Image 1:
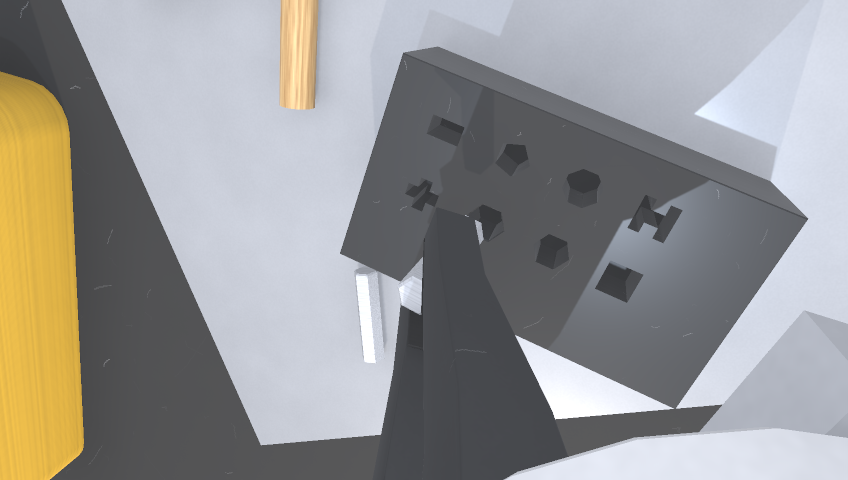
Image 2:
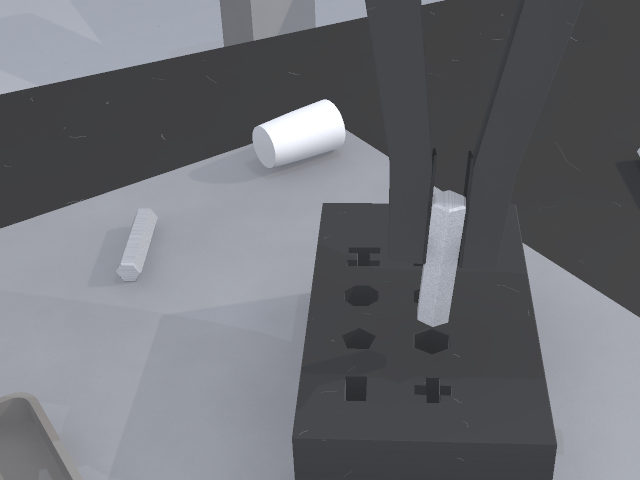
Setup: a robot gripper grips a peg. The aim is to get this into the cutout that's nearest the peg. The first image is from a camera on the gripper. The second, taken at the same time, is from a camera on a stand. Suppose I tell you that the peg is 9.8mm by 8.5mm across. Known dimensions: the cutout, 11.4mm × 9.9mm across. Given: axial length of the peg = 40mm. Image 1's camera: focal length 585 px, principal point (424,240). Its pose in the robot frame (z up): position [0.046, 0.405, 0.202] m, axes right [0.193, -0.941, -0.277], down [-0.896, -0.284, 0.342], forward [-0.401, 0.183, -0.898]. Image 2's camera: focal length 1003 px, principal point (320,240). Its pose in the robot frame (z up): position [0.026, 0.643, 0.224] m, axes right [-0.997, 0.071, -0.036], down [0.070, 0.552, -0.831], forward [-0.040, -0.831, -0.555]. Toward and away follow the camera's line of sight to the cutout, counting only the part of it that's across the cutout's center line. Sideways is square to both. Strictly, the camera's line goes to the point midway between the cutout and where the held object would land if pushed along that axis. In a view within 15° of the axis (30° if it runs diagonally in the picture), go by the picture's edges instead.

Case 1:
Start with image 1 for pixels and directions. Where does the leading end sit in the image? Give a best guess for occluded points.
(468,230)

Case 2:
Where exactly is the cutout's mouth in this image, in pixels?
(485,222)

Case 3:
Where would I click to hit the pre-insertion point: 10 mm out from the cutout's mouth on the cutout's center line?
(479,234)

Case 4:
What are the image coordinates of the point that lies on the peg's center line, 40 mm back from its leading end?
(415,296)

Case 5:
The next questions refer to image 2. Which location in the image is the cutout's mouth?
(431,340)

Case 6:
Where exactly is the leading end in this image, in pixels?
(432,316)

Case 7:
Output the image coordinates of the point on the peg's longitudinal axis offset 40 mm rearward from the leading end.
(449,200)

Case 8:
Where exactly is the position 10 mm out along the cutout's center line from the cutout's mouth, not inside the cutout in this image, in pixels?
(432,313)

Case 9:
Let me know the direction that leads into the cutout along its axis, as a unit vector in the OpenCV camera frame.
[0.04, 0.83, 0.55]

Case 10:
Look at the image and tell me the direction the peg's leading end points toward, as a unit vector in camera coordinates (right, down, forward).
[-0.04, 0.79, 0.61]

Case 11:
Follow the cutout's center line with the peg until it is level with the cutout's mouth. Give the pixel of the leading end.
(431,347)

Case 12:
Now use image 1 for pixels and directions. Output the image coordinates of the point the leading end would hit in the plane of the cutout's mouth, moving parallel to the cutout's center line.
(476,218)

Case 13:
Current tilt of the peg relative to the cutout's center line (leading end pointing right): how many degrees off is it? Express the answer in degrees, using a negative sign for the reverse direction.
3.0

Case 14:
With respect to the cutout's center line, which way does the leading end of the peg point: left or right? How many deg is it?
Right, 3.0°

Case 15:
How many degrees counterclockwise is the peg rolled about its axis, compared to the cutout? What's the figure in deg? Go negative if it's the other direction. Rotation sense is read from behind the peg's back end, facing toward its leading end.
-1.4

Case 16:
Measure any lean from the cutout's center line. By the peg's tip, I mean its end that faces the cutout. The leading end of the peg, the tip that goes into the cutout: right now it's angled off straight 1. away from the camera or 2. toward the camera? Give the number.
2

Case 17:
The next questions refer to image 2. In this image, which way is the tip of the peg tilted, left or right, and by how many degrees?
Left, 4.7 degrees
